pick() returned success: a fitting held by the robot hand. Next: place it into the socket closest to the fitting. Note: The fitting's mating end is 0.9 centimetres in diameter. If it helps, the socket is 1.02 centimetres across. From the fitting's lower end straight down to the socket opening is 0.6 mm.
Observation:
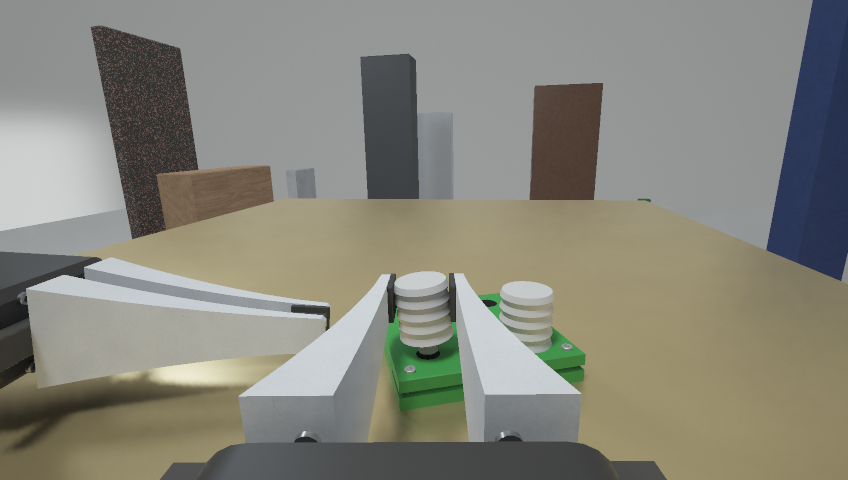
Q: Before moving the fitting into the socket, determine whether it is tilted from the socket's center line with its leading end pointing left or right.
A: right
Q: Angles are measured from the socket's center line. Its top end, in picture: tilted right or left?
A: left
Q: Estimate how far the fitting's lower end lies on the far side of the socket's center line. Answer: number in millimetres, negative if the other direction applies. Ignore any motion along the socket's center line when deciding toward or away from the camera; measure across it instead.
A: 2
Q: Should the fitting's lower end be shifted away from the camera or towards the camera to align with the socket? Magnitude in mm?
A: towards, 2 mm
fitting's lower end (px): (428, 349)
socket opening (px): (428, 353)
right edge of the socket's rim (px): (440, 353)
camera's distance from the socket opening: 17.8 cm
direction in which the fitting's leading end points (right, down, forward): [0.12, 0.96, 0.24]
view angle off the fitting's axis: 61°
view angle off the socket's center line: 61°
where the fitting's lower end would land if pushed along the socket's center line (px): (428, 350)
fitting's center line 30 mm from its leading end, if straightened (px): (427, 283)
